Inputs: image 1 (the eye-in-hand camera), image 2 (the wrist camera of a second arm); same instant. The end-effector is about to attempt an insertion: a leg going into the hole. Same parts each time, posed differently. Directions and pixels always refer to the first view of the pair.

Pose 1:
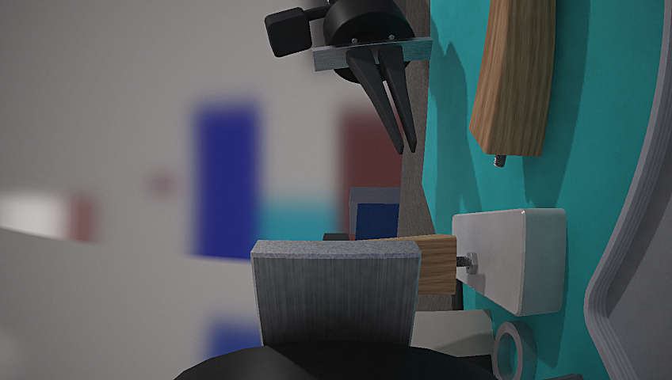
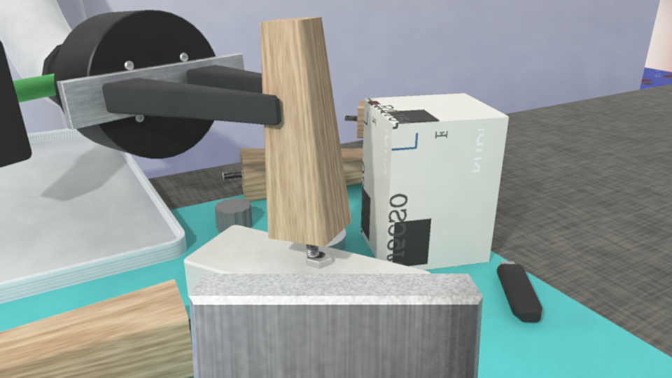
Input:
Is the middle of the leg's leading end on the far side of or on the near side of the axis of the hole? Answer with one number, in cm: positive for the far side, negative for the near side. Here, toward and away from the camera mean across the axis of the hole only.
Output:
-0.24
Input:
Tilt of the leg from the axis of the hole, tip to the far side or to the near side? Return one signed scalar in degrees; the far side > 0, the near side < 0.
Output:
5
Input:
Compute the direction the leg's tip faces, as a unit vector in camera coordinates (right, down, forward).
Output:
[1.00, 0.00, 0.00]

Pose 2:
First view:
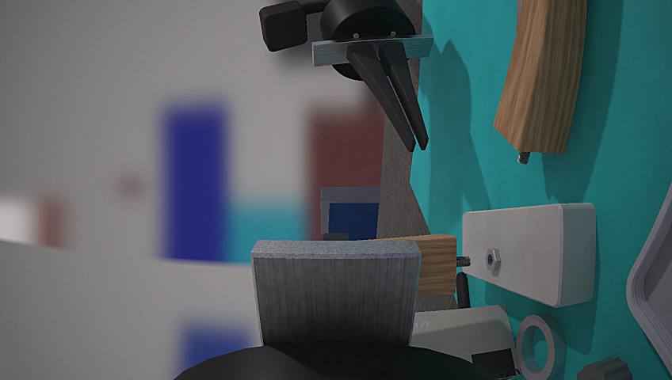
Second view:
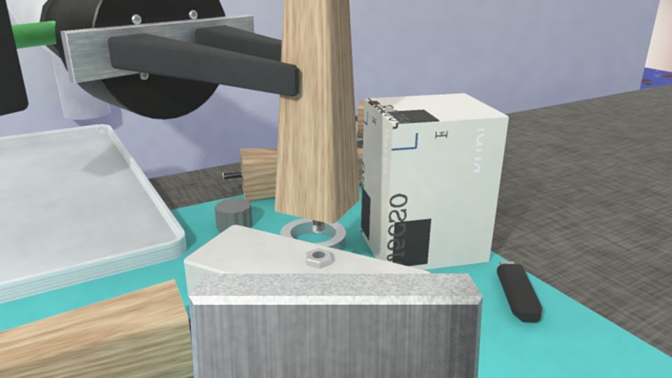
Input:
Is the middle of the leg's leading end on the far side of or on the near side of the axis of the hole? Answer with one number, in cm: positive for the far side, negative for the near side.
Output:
0.00
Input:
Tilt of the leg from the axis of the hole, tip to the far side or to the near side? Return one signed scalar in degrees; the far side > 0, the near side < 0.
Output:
0
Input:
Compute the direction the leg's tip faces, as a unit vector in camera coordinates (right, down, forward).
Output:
[1.00, 0.00, 0.00]
